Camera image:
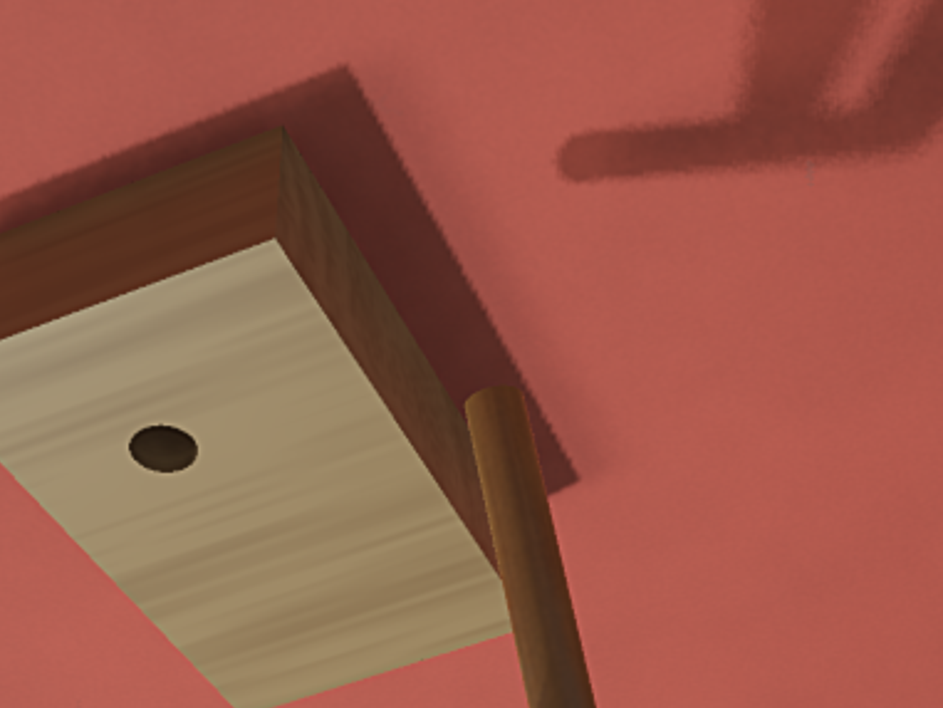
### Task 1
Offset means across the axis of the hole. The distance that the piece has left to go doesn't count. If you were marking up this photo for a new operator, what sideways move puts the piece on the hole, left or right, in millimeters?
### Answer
Left, 31.9 mm
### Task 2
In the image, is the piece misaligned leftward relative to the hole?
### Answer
No
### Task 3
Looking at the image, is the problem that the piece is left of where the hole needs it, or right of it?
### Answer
It's right of it.
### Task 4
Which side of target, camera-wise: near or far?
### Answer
Near.
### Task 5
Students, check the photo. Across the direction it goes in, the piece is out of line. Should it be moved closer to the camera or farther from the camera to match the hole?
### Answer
Farther
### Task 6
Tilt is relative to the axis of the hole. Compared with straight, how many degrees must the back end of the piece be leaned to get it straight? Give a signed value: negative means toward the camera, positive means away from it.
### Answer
-16°
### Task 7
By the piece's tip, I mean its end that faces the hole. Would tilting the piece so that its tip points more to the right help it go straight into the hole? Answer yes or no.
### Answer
yes
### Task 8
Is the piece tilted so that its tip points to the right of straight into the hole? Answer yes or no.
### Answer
no
